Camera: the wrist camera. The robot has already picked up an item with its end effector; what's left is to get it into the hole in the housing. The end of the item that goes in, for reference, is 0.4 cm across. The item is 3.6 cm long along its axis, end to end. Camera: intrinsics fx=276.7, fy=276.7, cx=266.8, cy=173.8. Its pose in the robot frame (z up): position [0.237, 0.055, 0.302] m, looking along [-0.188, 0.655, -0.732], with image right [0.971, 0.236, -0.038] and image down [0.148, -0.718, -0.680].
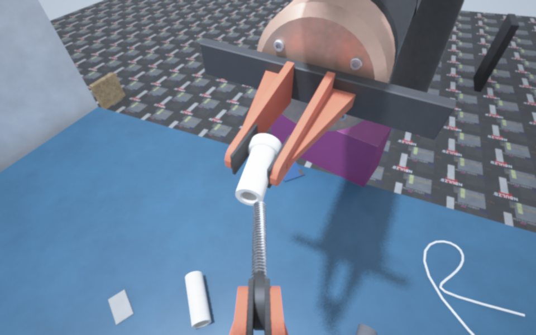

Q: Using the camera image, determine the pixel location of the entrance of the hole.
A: (248, 197)
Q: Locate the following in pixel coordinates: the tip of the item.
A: (259, 204)
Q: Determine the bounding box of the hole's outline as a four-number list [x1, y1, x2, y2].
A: [241, 192, 256, 202]
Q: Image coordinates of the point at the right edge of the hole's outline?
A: (256, 199)
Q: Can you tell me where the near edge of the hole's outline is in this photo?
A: (250, 193)
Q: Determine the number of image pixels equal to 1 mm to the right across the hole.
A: 3.2
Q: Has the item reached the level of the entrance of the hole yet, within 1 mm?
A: yes
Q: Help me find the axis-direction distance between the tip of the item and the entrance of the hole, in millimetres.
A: 1
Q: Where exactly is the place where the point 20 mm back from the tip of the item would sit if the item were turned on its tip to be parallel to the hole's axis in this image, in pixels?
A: (241, 264)
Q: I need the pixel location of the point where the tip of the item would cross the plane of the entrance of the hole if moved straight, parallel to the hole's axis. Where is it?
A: (260, 202)
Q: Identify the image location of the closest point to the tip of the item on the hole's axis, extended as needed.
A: (248, 199)
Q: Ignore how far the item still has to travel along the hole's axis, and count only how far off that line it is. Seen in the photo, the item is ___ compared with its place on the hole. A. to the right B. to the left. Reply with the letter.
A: A
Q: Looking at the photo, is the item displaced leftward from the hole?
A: No
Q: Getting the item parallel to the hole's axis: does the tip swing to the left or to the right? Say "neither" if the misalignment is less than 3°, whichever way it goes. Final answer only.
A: right
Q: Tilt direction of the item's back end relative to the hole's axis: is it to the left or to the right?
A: right
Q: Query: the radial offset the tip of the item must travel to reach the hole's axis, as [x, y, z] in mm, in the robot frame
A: [-3.5, -0.1, 1.8]
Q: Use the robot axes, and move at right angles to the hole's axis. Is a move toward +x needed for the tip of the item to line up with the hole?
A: no
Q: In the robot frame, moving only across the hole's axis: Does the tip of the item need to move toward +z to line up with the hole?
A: yes
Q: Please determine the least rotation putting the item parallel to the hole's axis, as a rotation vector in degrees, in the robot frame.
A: [8, 1, -15]
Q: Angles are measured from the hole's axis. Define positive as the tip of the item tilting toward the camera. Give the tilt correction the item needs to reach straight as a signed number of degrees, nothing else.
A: 12
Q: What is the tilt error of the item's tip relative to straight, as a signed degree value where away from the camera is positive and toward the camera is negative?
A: +12°
